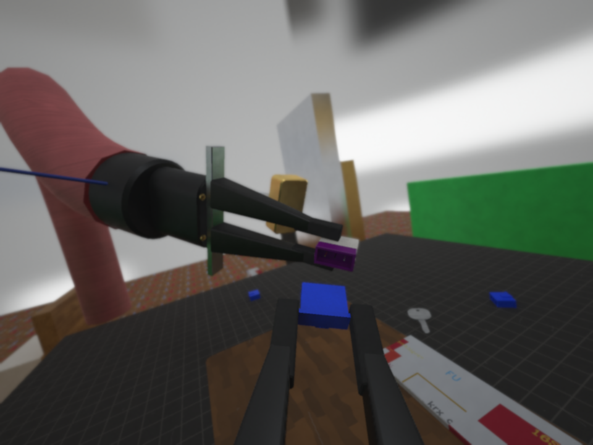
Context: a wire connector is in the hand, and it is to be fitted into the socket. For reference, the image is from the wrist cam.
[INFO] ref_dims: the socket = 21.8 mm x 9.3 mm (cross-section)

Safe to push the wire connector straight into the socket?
No. Tilt the wire connector's rear end 18° to the left and 11° toward the viewer, pivoting on its leading end. Shift the wire connector 2.2 mm toward the viewer. Then guide it straight in.

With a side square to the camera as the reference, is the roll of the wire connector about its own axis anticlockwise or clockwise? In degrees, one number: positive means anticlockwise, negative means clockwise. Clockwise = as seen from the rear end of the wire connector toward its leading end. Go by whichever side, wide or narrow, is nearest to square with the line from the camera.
-8

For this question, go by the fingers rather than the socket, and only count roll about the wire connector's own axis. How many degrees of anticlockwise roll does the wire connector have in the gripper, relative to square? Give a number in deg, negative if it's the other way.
-2

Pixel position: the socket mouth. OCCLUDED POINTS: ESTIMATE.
[333, 259]

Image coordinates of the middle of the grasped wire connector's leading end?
[322, 289]

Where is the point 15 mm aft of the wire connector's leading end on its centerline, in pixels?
[323, 315]

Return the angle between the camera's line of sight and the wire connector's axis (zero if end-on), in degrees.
49°

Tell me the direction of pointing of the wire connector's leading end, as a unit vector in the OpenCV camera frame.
[0.08, -0.54, 0.84]

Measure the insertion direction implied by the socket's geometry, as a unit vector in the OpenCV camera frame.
[0.33, -0.29, 0.90]

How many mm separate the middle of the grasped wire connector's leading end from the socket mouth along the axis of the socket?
30.6 mm

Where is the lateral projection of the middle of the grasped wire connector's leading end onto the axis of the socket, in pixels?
[323, 285]

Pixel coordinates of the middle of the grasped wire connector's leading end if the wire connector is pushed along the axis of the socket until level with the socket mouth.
[333, 262]
